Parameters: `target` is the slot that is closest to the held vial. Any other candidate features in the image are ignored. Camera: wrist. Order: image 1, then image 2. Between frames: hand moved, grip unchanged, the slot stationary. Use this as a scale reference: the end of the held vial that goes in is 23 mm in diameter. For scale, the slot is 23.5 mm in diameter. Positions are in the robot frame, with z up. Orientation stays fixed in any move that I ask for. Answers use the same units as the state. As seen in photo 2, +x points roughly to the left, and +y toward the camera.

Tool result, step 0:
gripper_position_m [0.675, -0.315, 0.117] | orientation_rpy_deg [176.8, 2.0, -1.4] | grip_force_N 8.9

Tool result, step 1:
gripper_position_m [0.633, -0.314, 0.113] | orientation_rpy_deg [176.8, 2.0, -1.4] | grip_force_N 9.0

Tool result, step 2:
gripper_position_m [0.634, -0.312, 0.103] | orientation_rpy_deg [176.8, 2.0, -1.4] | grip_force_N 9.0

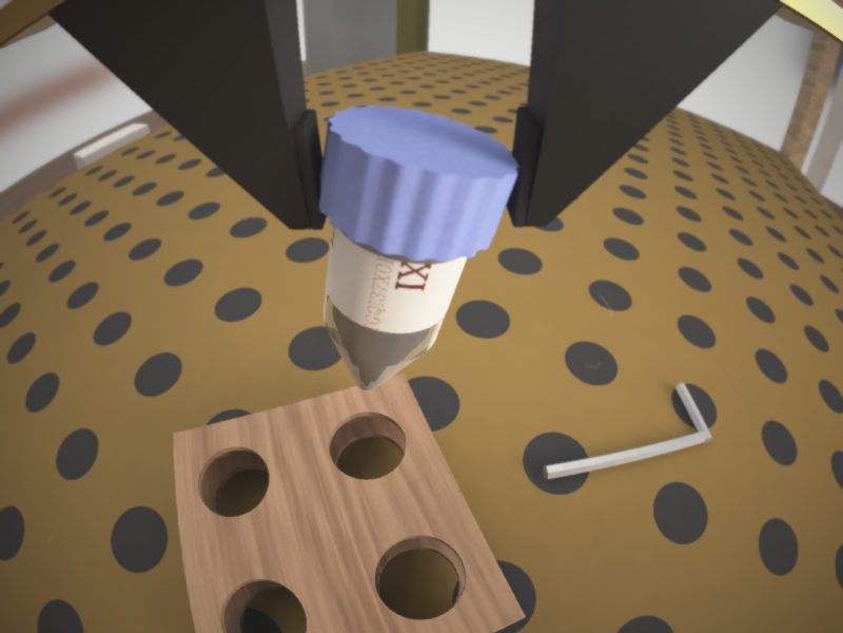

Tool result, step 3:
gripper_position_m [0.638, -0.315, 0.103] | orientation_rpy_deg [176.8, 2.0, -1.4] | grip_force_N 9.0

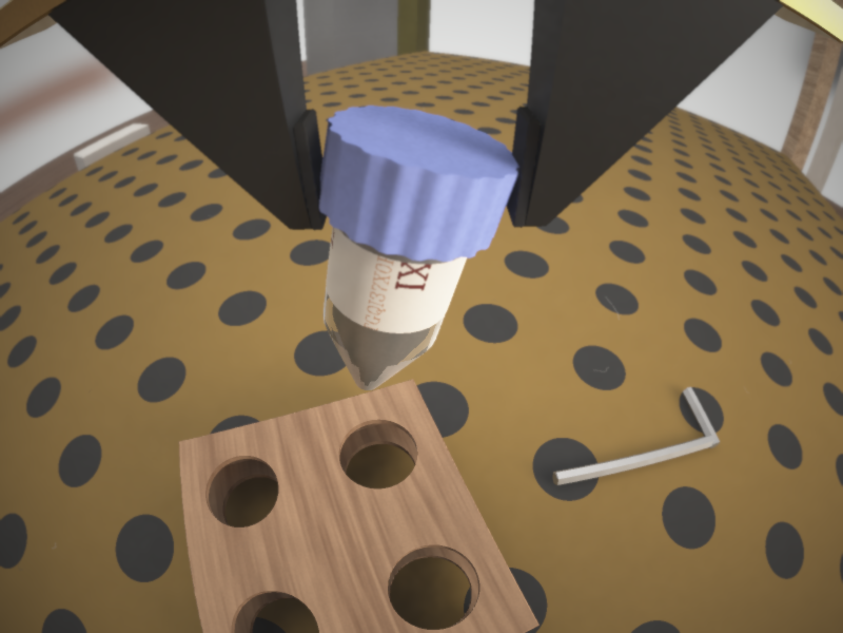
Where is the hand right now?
[0.638, -0.315, 0.103]

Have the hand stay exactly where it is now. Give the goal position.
[0.638, -0.315, 0.103]

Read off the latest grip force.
9.0 N

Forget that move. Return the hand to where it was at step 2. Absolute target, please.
[0.634, -0.312, 0.103]
